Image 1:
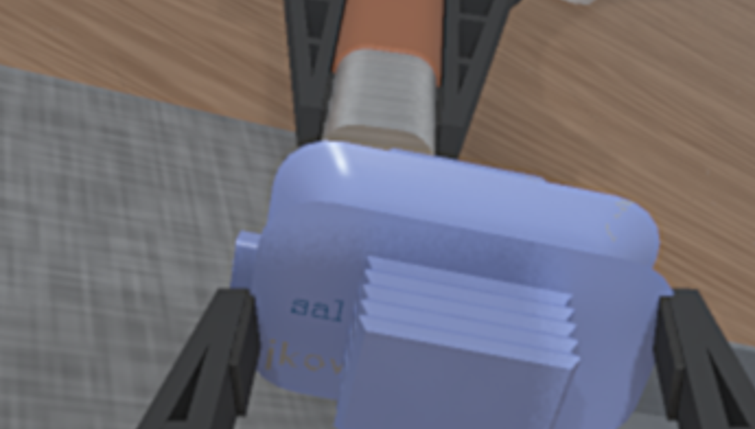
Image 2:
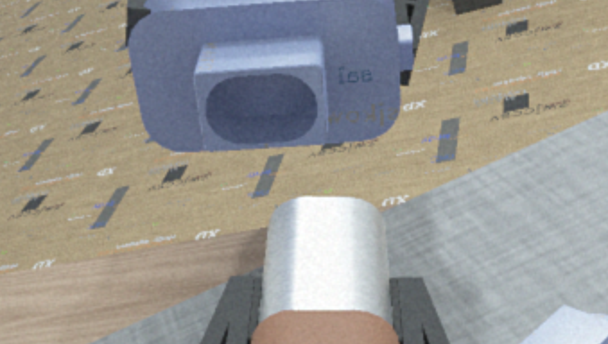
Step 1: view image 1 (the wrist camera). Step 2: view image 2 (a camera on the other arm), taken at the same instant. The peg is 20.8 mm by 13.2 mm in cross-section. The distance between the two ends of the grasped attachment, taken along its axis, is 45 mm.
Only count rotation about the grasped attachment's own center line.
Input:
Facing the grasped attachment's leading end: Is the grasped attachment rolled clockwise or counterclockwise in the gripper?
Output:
Counterclockwise

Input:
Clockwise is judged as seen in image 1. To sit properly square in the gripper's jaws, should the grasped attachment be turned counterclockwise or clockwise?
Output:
Counterclockwise

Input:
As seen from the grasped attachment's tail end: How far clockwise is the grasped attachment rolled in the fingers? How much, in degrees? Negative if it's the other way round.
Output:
+13

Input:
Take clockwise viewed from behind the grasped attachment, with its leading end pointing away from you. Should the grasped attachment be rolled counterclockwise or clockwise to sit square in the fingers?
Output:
Counterclockwise
